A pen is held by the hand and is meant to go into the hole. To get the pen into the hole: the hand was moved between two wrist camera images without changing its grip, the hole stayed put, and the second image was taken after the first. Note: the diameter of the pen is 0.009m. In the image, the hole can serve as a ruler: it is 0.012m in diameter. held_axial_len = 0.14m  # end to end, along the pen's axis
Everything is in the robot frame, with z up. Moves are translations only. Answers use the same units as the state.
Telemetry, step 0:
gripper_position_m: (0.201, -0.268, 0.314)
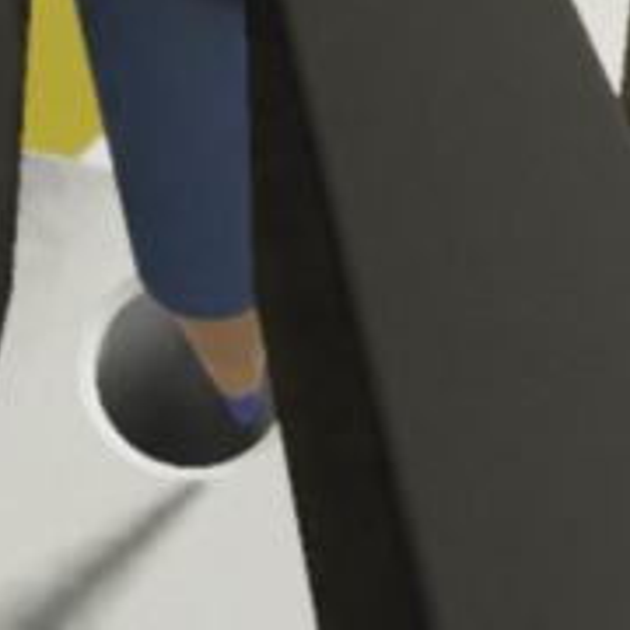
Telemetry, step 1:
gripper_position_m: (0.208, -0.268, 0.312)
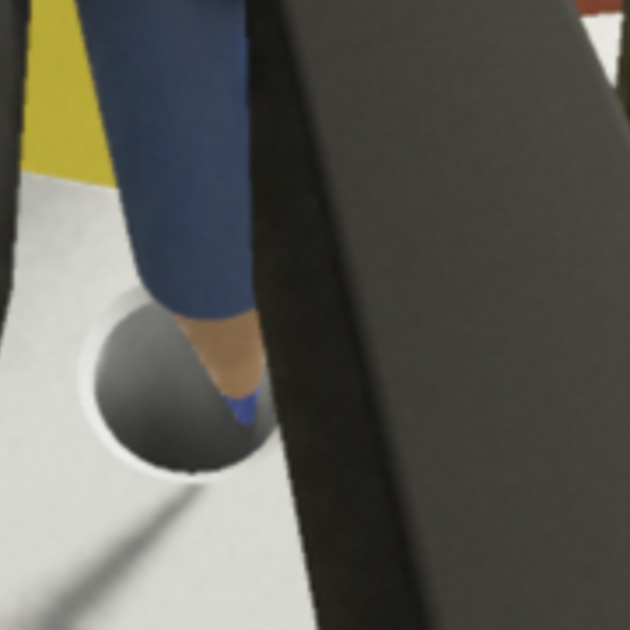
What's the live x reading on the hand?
0.208
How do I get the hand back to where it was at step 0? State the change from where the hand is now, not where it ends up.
(-0.007, 0.000, 0.002)
